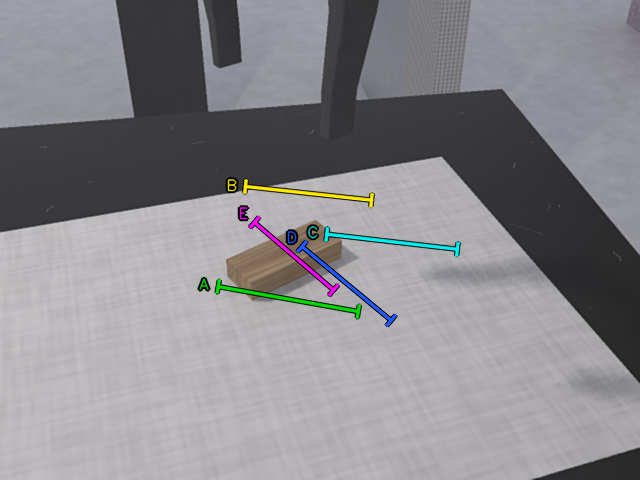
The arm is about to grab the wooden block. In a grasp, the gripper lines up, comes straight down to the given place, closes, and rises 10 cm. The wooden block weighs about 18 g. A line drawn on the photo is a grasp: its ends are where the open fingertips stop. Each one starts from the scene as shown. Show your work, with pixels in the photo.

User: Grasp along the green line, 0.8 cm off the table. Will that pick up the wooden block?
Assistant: Open fingertips: (218, 286) and (358, 311)
Way in: clear.
The fingers overlap it by 0.7 cm from their tips.
They only catch its edge, so the first finger pushes it aside.
Answer: No.

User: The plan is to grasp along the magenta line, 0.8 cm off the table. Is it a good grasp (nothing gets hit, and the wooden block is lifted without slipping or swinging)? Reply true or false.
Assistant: Open fingertips: (254, 222) and (333, 290)
Way in: clear.
The fingers overlap it by 0.7 cm from their tips.
Width at the pads: 2.8 cm
Once gripped, the pads press on it head-on.
Weight: about 18 g
Center of mass: (285, 258), 0.5 cm horizontally from the middle of where it's gripped
The pads can hold that.
Answer: true
